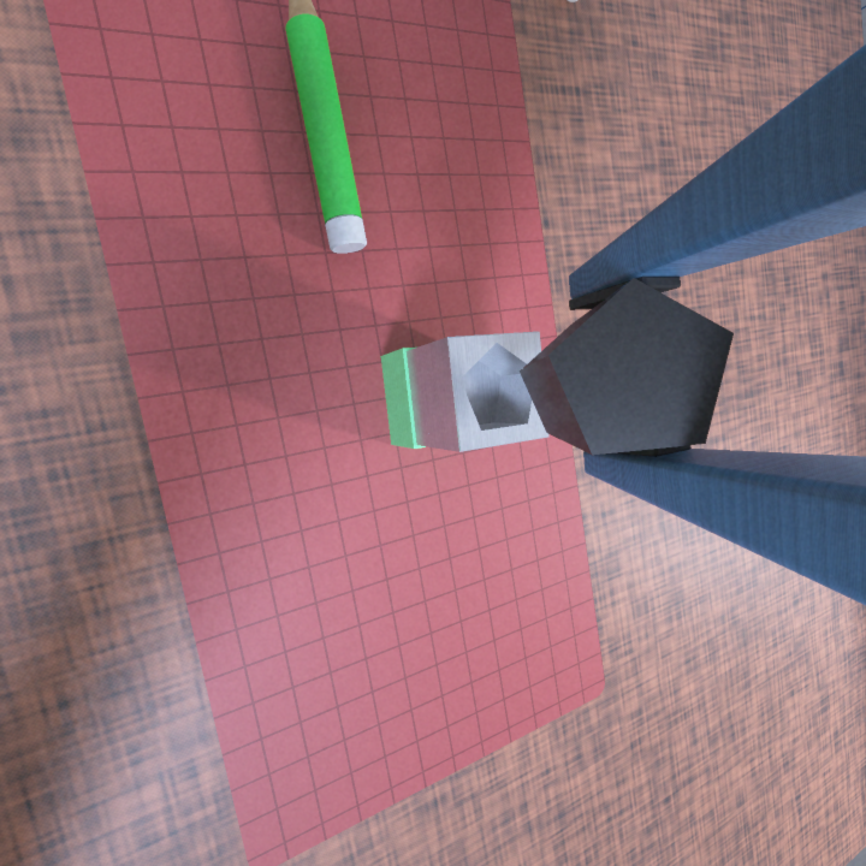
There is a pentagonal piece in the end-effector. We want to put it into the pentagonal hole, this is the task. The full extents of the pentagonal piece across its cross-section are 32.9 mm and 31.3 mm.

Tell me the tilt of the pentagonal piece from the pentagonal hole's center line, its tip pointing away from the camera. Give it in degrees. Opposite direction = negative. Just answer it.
28
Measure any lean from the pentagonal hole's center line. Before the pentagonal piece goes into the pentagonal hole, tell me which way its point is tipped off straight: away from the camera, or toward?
Away
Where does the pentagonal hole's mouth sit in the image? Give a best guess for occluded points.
(501, 389)
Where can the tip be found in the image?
(576, 382)
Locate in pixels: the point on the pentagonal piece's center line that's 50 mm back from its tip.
(631, 375)
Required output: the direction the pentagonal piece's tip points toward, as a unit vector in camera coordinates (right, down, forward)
[0.08, -0.07, 0.99]
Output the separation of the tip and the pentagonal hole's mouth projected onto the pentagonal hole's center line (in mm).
45.1 mm
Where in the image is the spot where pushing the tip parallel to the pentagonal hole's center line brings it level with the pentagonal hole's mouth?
(497, 389)
